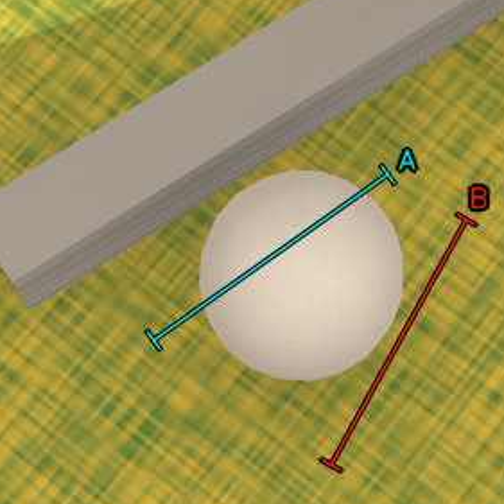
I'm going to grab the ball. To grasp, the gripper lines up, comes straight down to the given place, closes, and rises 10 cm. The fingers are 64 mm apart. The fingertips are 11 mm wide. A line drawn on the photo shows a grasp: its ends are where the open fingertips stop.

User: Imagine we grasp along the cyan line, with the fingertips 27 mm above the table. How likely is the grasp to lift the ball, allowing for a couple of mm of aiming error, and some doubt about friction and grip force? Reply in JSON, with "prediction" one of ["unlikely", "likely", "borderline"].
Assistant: {"prediction": "likely"}
